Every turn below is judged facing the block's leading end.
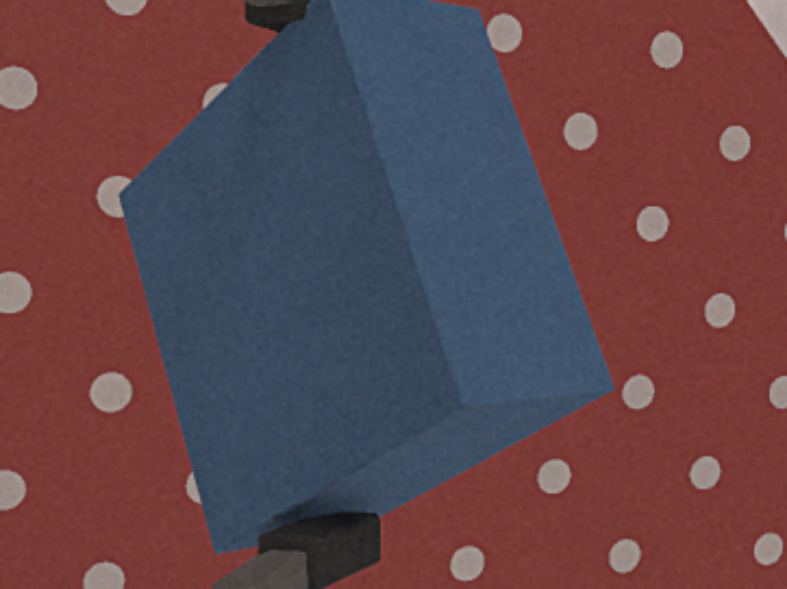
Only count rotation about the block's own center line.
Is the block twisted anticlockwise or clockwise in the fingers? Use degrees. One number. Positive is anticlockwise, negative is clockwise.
-24
